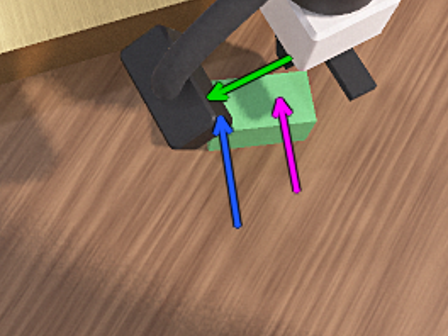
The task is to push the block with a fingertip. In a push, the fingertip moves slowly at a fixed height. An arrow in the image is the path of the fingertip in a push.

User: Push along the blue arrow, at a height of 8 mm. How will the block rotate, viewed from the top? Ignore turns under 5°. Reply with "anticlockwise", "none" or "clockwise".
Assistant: clockwise
